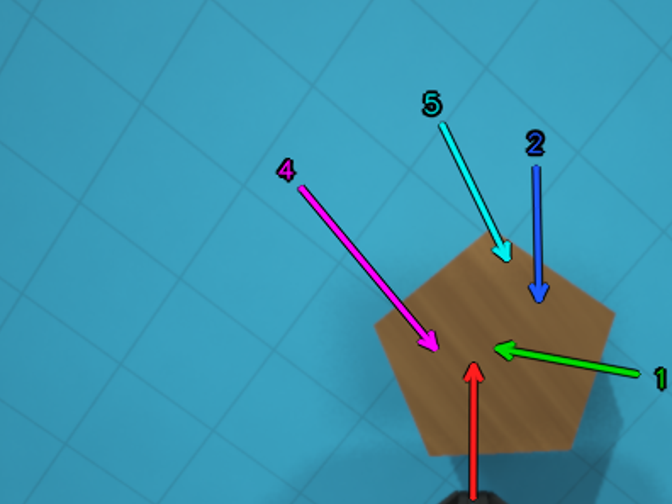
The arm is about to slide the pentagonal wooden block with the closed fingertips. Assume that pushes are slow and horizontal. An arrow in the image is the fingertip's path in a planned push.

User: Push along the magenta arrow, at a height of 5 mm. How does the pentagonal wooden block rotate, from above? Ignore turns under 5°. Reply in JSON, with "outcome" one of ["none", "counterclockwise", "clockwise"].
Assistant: {"outcome": "counterclockwise"}
